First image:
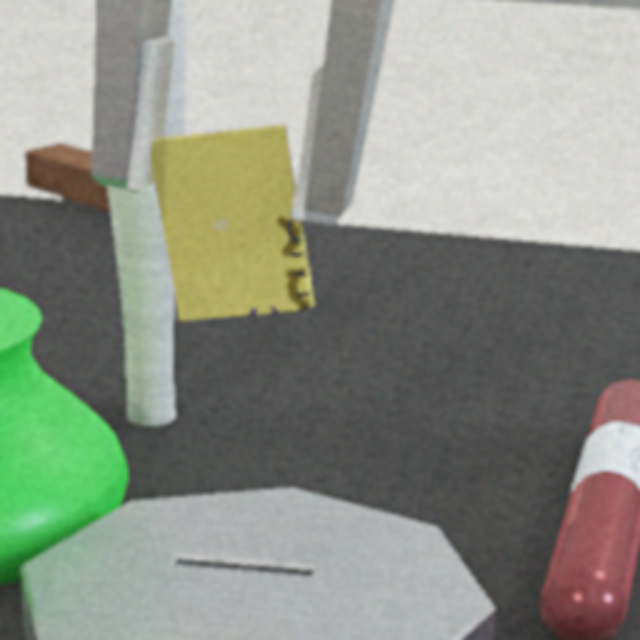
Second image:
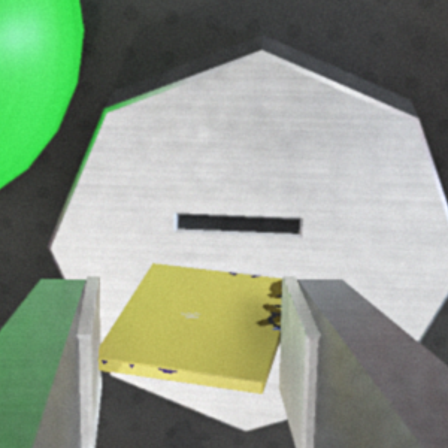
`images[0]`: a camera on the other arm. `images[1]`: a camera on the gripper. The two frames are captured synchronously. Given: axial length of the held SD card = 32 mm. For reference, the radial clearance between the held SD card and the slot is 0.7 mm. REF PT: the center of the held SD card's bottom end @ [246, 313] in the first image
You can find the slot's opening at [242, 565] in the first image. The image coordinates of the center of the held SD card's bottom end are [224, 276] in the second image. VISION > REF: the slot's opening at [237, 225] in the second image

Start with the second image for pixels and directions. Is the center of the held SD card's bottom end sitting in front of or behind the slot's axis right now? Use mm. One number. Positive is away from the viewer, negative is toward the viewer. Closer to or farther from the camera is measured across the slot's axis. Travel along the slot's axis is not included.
-10

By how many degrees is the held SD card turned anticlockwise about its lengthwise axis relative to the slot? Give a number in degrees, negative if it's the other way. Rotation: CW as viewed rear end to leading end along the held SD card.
0

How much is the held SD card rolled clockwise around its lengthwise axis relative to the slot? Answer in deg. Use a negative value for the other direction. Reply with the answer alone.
0

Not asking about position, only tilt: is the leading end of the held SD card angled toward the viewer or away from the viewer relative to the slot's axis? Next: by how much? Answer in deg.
1° toward

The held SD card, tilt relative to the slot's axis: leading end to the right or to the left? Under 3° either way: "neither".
Right

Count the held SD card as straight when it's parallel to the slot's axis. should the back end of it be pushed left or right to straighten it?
right
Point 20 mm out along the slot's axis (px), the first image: [243, 465]
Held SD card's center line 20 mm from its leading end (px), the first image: [227, 201]
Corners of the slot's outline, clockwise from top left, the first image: [177, 555], [312, 566], [309, 574], [173, 563]
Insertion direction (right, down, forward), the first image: [-0.03, 0.87, 0.49]
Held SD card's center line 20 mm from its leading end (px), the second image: [195, 334]
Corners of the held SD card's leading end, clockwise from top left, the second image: [153, 262], [297, 279], [297, 291], [153, 273]
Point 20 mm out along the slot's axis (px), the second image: [234, 266]
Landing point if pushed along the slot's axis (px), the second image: [233, 180]
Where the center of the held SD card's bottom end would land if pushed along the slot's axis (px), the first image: [246, 541]

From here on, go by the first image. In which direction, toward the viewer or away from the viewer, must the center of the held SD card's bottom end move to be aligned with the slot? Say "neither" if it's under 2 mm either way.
Toward

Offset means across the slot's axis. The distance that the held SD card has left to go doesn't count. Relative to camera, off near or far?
Far
